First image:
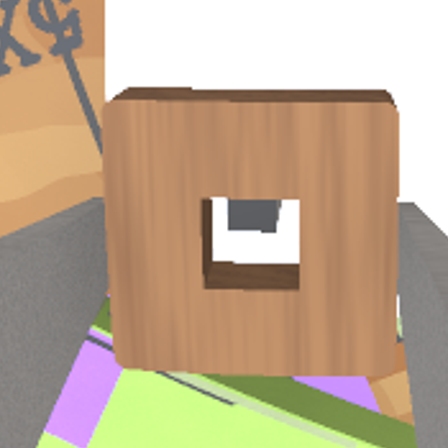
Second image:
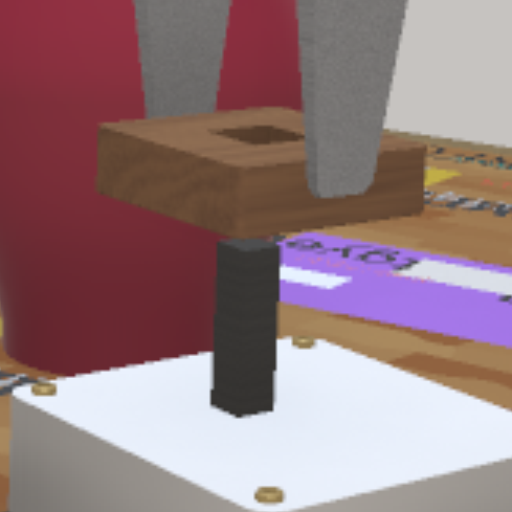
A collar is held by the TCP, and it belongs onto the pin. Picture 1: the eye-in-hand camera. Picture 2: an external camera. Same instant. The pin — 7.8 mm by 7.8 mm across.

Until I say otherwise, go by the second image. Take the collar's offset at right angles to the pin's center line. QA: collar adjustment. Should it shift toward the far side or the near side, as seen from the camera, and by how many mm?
Far side, 1 mm
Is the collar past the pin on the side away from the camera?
No
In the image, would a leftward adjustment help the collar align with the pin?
Yes
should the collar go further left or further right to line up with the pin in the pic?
further left
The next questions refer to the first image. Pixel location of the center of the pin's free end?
(251, 209)
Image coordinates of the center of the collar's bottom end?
(256, 220)
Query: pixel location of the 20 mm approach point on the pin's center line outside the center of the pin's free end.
(239, 249)
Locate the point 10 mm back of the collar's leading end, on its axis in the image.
(251, 241)
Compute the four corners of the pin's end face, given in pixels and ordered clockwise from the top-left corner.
(226, 185), (275, 185), (276, 232), (227, 231)
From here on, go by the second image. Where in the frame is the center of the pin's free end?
(249, 243)
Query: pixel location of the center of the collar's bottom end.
(258, 202)
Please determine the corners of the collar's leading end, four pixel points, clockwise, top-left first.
(91, 191), (274, 169), (428, 214), (238, 241)
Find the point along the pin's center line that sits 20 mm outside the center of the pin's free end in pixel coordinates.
(254, 129)
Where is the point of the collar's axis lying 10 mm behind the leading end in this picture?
(260, 145)
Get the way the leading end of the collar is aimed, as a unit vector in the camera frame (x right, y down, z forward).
[-0.04, 0.99, 0.14]
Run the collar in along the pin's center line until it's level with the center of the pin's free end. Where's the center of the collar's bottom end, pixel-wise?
(256, 245)
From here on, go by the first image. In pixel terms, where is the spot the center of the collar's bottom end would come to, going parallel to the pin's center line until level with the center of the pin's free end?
(260, 206)
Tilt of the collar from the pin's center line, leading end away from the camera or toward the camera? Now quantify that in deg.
0°
